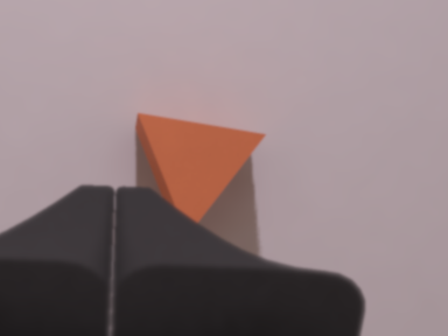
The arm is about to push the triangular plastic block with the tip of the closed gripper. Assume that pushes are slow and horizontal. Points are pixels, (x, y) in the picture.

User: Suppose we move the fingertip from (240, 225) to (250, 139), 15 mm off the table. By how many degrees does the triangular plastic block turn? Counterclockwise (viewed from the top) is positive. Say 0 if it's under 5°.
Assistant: 16
